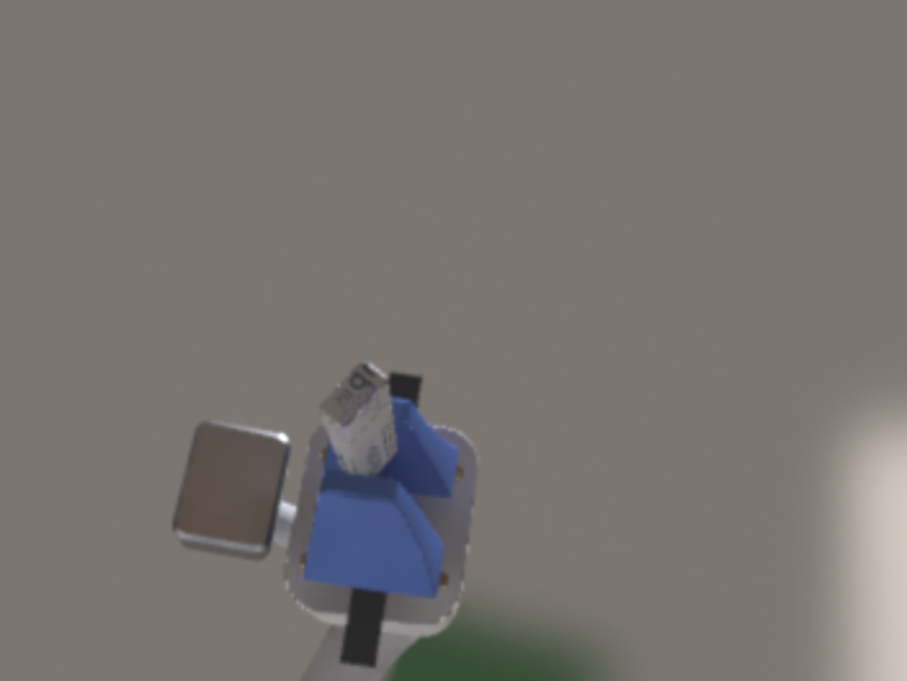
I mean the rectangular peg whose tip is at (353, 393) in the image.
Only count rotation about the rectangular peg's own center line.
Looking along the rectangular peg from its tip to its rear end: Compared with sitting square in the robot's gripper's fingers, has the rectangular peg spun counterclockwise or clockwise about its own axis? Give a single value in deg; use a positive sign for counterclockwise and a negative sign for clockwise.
-31
